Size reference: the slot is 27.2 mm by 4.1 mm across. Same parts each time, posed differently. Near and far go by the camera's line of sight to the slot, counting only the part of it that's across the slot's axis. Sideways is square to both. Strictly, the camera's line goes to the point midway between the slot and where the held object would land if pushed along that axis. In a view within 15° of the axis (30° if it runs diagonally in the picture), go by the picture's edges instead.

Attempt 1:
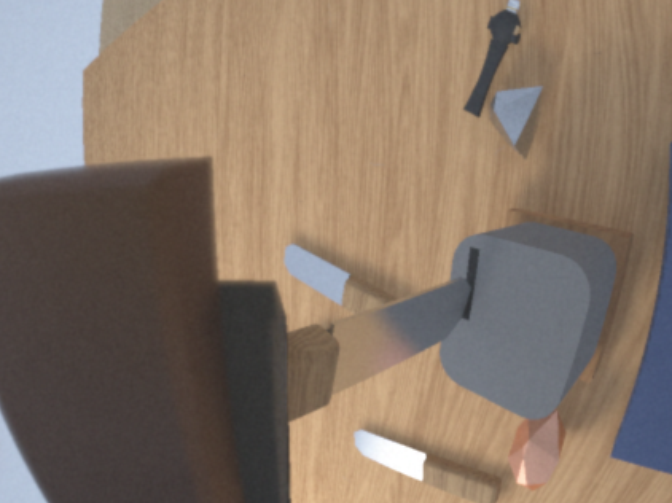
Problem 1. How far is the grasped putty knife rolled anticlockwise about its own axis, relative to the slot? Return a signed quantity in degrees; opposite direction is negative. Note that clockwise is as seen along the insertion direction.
-9
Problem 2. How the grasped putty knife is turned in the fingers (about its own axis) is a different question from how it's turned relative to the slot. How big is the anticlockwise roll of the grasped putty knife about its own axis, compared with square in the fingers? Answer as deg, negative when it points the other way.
-9
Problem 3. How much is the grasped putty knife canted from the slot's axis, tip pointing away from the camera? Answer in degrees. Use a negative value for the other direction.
0
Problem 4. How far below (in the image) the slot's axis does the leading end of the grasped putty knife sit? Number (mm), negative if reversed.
5
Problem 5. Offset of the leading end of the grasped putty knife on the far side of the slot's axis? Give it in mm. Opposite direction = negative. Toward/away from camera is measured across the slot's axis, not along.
4
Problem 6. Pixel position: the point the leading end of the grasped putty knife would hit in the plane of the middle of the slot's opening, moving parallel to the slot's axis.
(467, 302)
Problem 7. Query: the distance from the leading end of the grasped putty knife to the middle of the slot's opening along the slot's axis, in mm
2 mm

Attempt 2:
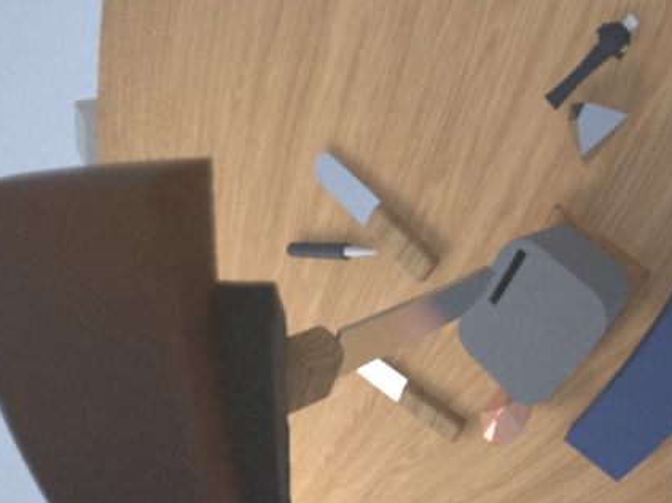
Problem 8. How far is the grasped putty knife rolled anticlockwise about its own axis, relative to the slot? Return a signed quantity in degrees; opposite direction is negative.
-3
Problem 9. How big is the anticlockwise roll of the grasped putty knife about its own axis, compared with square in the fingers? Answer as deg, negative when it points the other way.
-26
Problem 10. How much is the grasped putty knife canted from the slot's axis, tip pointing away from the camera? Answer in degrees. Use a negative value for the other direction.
-6
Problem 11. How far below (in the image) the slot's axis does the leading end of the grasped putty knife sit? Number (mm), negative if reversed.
-1
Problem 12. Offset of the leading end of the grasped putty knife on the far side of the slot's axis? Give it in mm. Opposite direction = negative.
-6
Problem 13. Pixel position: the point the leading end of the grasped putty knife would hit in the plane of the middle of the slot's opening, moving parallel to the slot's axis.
(517, 271)
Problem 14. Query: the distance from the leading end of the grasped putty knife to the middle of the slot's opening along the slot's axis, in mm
24 mm

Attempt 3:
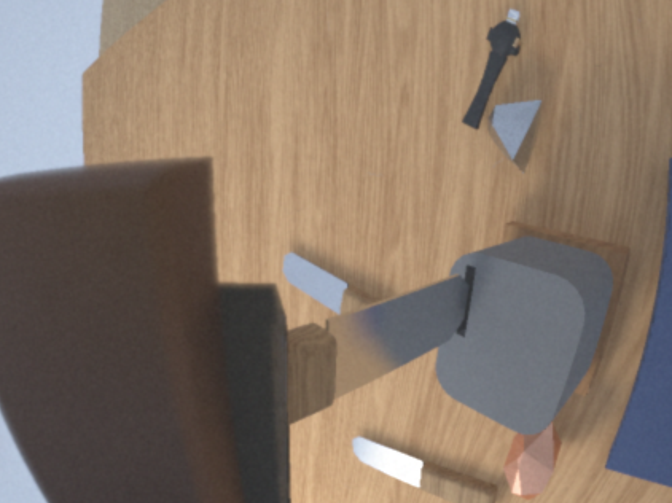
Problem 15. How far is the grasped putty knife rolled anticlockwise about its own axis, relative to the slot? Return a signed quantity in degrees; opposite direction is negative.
0
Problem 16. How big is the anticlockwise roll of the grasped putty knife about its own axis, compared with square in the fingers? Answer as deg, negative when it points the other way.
0
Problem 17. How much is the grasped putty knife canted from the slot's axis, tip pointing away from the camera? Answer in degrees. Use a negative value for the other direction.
0
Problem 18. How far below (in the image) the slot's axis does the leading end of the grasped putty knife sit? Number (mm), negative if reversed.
0
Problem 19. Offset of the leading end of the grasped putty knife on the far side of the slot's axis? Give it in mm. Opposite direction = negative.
0
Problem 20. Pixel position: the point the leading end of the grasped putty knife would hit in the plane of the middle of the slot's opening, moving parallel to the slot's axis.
(465, 302)
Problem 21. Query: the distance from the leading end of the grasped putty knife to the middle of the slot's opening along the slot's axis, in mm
0 mm

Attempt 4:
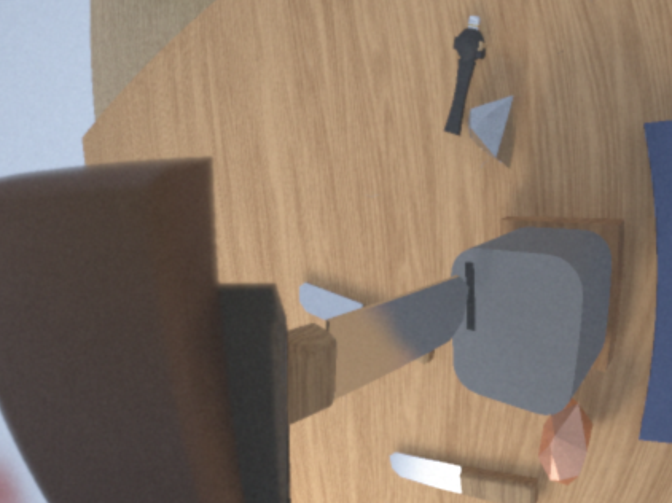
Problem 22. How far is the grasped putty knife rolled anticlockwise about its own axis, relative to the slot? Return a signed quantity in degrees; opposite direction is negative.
-9
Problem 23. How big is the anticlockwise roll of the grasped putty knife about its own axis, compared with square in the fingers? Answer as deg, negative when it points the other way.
0
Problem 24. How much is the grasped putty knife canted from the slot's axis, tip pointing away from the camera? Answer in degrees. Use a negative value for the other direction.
2
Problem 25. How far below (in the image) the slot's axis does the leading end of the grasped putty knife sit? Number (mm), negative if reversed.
1
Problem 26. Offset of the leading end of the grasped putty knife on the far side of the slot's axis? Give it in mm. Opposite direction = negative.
-2
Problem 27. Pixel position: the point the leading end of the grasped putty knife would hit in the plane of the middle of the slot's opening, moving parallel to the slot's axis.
(475, 297)
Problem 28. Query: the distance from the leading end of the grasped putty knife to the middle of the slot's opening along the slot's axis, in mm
7 mm

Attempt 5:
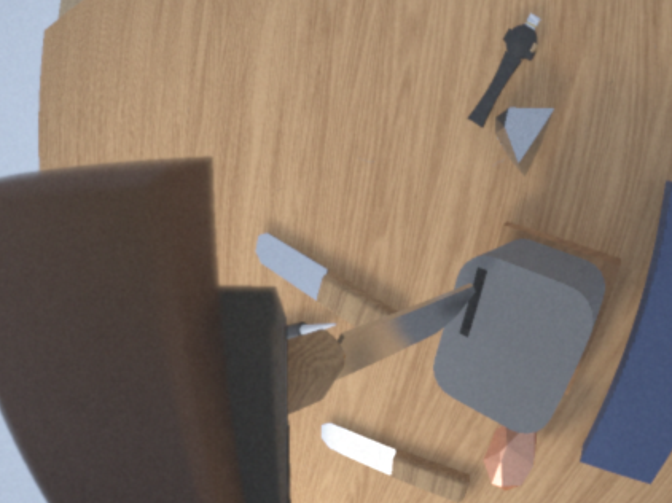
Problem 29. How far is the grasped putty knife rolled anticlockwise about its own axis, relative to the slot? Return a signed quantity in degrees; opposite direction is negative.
-22
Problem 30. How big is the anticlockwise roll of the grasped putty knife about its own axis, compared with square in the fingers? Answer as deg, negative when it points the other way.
-28
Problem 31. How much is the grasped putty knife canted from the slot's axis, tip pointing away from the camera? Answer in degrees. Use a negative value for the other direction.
-6
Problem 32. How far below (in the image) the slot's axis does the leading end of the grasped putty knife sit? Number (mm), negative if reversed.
-1
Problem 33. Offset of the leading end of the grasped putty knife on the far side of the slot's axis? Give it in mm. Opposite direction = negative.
1
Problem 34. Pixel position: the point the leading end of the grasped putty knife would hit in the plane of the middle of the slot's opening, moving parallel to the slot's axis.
(468, 301)
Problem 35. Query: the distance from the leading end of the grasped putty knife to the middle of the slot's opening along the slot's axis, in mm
2 mm

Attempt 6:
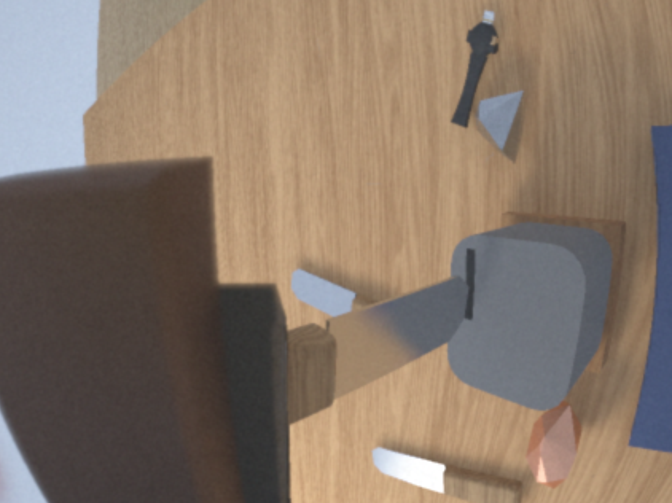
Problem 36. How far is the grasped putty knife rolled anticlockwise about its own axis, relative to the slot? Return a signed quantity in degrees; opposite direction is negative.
-6
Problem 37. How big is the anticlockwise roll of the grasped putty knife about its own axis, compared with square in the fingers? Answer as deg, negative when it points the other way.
0
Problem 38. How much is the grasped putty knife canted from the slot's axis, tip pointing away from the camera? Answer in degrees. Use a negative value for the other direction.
0
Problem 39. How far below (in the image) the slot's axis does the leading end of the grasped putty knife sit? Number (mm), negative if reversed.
5
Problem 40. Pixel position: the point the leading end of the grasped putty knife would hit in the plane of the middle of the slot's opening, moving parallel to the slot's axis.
(473, 299)
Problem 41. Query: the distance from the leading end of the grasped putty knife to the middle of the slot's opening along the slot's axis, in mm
6 mm

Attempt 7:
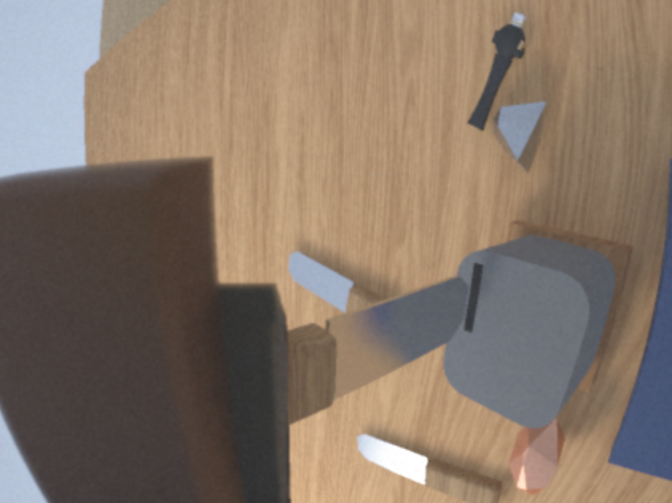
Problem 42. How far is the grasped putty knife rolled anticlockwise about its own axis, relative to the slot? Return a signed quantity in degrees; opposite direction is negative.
0
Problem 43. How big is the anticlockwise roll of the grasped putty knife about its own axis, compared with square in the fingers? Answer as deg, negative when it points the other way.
0
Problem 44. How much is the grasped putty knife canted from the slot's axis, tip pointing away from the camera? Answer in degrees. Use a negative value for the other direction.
0
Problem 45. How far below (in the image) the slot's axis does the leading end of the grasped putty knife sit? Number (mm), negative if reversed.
0
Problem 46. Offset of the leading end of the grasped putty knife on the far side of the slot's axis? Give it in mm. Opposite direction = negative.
0
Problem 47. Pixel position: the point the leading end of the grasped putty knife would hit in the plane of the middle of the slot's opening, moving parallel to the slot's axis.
(472, 299)
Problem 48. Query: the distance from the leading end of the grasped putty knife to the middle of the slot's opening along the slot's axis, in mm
5 mm

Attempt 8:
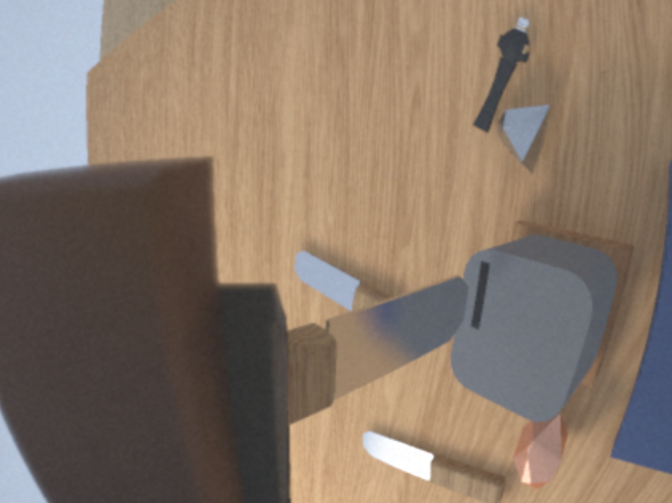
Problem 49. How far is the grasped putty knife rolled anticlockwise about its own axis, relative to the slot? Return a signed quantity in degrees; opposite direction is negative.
0
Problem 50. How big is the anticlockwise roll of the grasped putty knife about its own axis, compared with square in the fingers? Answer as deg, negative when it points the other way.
0
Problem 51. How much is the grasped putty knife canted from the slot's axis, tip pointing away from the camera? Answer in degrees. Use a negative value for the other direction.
0
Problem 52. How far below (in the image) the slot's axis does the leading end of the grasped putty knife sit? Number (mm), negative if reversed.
0
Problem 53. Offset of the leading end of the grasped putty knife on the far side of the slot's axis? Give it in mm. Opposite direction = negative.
0
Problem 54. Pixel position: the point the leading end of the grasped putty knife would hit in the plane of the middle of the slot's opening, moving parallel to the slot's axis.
(480, 296)
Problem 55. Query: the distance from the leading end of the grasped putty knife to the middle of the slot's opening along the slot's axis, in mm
11 mm
